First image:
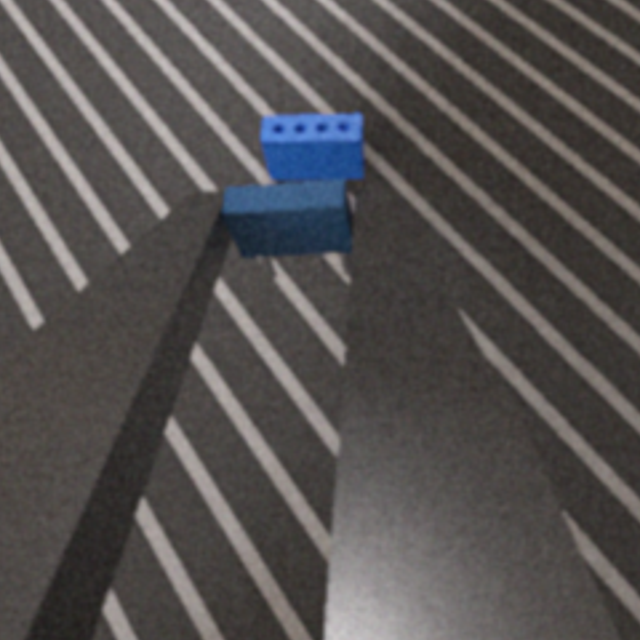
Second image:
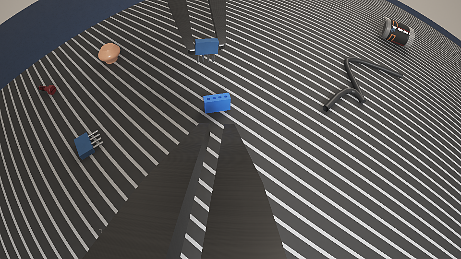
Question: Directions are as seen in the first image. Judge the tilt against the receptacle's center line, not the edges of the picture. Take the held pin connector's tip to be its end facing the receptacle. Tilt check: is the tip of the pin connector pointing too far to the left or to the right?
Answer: right
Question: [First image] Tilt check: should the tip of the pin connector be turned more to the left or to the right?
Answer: left
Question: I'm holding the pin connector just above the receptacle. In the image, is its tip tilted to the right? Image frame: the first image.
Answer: Yes
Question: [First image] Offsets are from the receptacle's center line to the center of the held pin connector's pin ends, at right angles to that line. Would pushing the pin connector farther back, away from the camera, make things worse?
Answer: No
